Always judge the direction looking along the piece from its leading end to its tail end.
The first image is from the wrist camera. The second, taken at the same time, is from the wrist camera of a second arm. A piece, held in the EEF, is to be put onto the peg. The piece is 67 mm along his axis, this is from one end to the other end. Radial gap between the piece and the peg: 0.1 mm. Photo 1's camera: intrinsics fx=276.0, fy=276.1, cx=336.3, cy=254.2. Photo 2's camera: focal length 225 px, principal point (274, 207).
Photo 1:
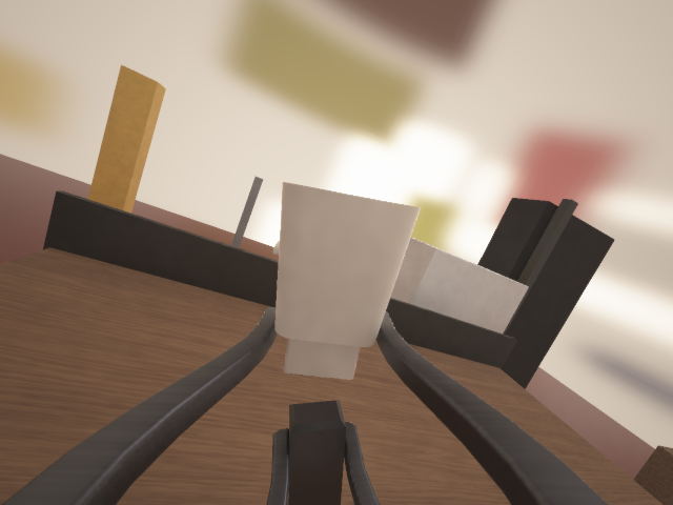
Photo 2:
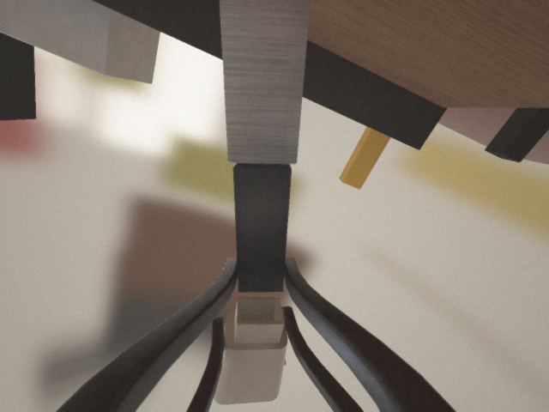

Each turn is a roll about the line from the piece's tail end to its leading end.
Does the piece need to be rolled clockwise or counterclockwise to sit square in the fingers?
counterclockwise
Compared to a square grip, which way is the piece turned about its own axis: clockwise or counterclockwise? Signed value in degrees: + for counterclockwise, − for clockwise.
-4
